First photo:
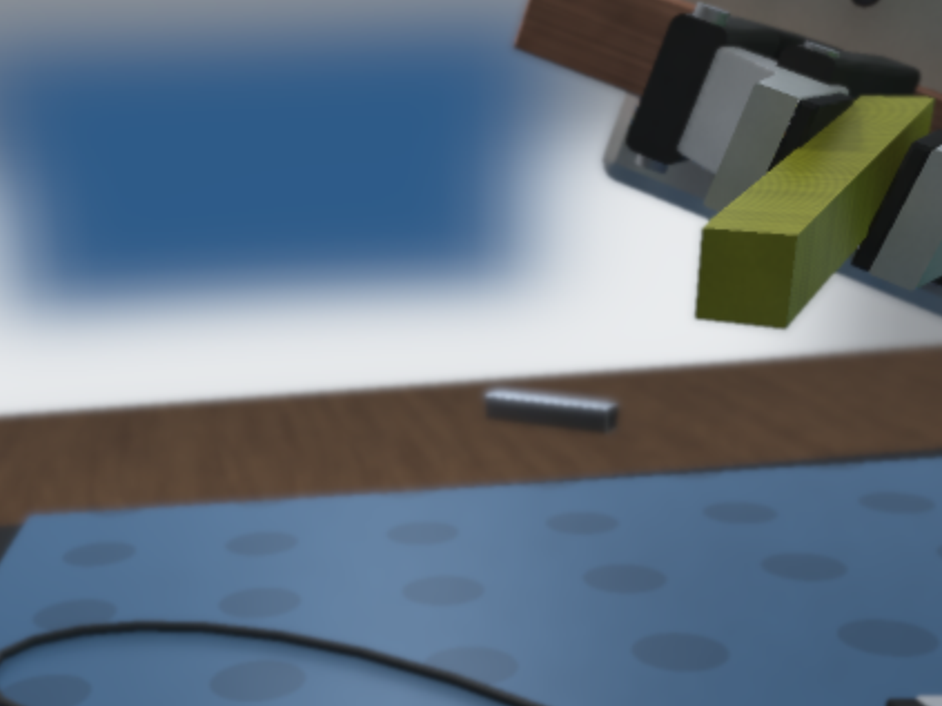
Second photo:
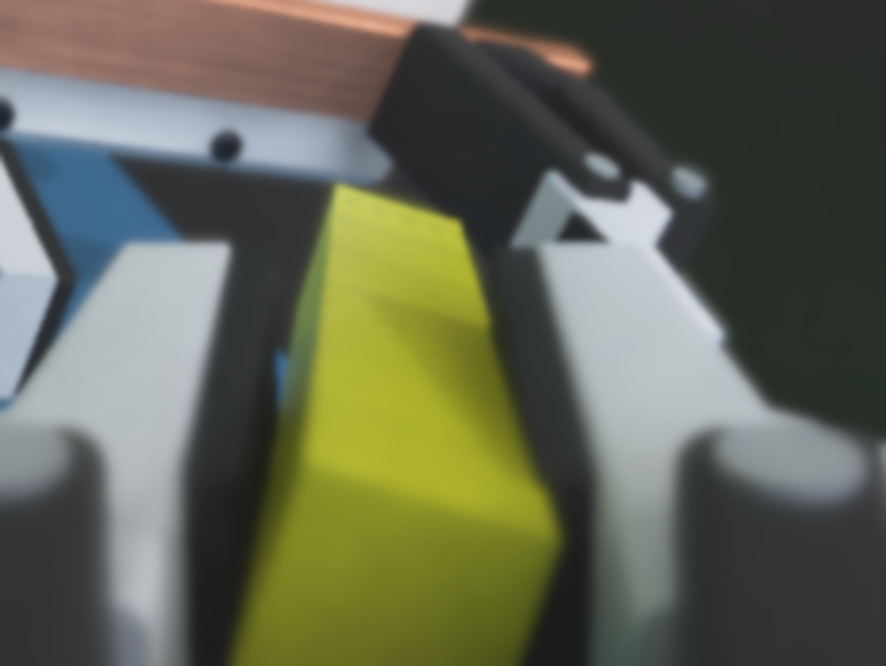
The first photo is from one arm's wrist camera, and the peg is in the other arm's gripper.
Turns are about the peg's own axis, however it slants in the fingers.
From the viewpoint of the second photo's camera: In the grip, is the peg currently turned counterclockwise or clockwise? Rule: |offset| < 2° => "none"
clockwise
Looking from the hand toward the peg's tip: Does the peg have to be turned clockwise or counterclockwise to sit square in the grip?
counterclockwise
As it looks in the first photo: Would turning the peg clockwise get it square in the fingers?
yes
